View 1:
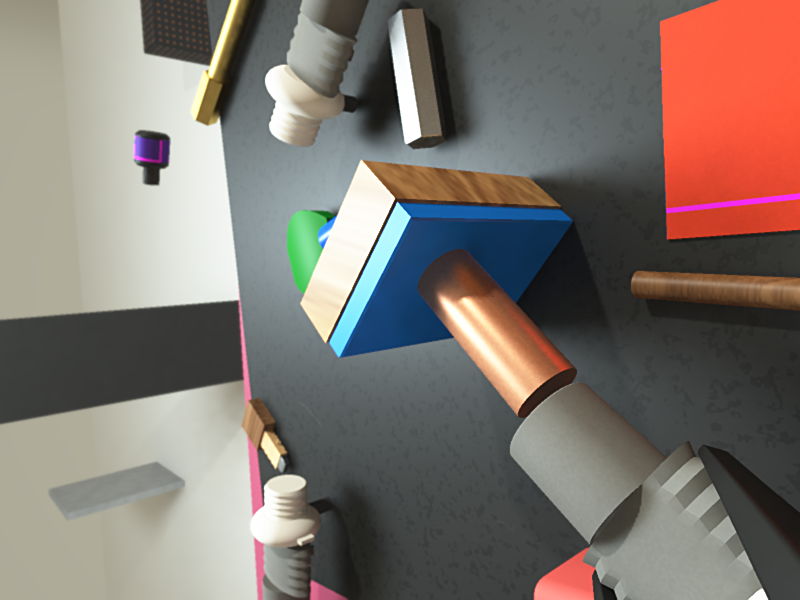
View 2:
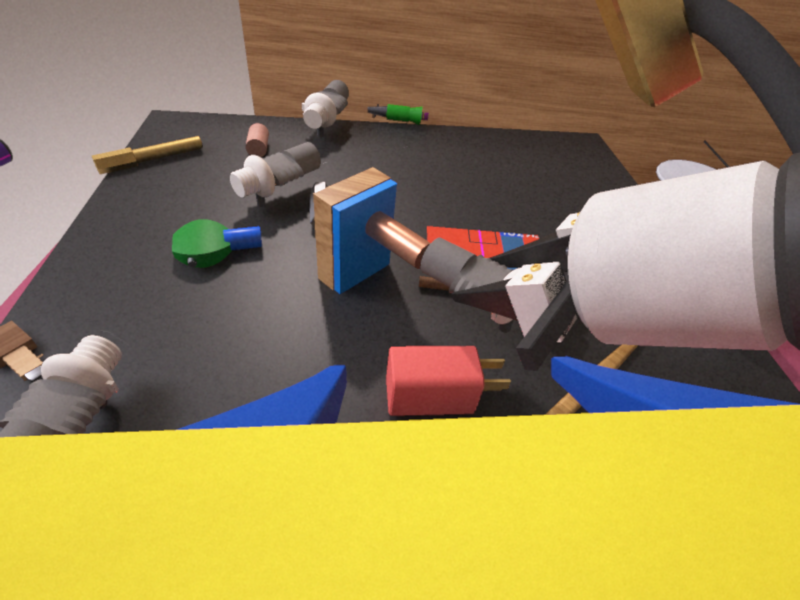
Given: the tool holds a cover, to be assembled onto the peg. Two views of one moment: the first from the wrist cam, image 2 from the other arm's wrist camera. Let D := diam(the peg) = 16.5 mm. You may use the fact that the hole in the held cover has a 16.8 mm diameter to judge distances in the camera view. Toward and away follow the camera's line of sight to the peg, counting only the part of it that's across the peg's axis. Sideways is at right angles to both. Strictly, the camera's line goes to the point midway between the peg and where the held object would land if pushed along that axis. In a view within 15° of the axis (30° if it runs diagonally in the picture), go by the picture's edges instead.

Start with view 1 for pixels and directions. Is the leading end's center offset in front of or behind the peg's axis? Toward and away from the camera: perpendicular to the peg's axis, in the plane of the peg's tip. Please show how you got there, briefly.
View 1: leading end at (548, 420), peg at (547, 393)
View 2: leading end at (431, 255), peg at (424, 256)
Let g be the gap along the axis, d the offset away from view 1's camera, and s the offset to the right in view 1
s ≈ -3.6 mm
In view 1 it looks 4.3 mm out along the axis: 0.96 g + 0.26 d = 4.3
In view 2 it looks -2.7 mm across the axis (down is positive): 0.98 d - 0.19 s = -2.7
Solving: g = 5.4 mm, d = -3.5 mm
So: In front
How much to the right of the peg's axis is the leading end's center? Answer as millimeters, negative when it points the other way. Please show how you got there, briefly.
Leading end at (548, 420), peg at (547, 393)
Gap along the axis ≈ 5.4 mm
Pushed straight on, it lands at (532, 400)
Its miss has a component of 16.4 px to the left
Scale that way ≈ 4.61 px/mm
Offset = 16.4 / 4.61 = 3.6 mm
So: -3.6
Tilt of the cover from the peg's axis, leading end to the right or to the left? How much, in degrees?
Left, 5 degrees
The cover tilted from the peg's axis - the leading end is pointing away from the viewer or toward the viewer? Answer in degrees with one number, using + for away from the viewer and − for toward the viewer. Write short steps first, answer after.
If it were straight, the cover would be seen about 77° from end-on
It's seen about 72° from end-on
Its back end leans 77 - 72 = 5° toward the viewer, so its leading end points away from the viewer
So: 5
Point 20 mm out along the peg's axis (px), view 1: (612, 468)
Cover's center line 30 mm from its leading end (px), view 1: (665, 539)
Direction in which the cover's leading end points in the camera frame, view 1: [-0.55, -0.59, 0.60]
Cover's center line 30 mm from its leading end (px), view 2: (478, 279)
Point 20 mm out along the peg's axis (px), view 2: (451, 274)
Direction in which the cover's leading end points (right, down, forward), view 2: [-0.80, -0.46, 0.39]
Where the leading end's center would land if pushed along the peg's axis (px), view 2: (424, 250)
